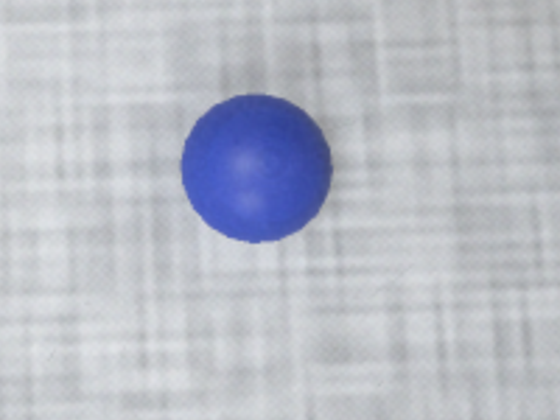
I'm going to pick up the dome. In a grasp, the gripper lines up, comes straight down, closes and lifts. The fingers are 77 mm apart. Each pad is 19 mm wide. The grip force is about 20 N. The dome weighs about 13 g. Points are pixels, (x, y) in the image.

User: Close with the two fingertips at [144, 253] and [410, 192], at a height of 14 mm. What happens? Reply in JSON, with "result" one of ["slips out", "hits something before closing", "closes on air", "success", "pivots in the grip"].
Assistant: {"result": "slips out"}
